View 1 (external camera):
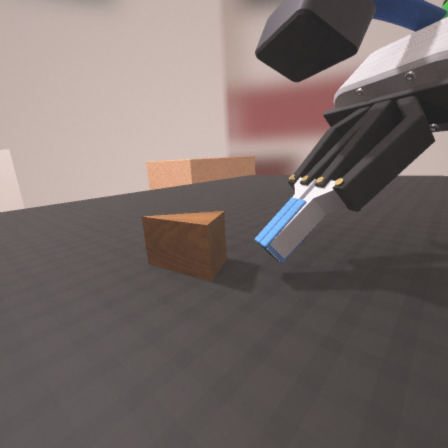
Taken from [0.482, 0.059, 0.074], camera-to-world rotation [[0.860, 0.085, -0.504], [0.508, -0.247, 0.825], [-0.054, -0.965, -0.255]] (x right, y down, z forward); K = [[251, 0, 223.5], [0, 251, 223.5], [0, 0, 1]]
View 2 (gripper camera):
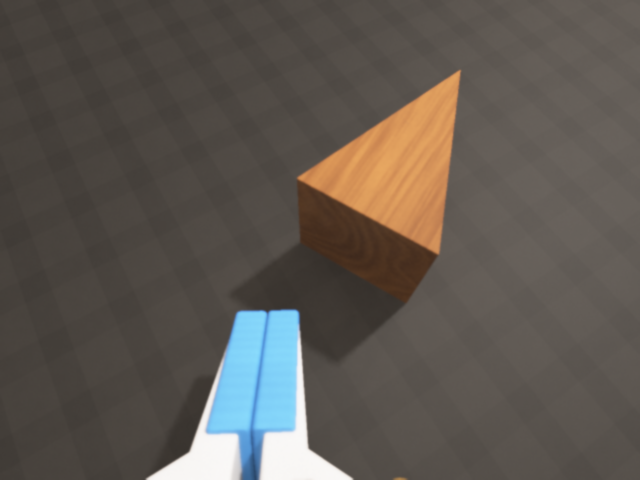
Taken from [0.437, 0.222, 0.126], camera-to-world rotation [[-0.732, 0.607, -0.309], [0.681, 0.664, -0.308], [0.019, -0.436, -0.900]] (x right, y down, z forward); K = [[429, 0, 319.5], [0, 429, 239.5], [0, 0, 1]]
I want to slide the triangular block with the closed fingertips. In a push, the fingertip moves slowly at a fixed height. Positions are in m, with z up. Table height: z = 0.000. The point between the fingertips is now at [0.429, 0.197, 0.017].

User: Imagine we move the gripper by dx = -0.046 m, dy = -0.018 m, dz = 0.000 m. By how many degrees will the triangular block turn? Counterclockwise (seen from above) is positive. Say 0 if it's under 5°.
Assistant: -29

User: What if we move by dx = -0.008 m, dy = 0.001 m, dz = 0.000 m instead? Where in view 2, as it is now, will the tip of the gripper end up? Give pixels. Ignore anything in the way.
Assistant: [293, 322]

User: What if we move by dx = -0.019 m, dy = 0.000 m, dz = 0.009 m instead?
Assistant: [325, 279]

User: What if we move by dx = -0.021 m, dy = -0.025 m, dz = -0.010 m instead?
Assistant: [272, 240]

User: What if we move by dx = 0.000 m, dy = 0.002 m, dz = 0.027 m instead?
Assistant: [262, 315]
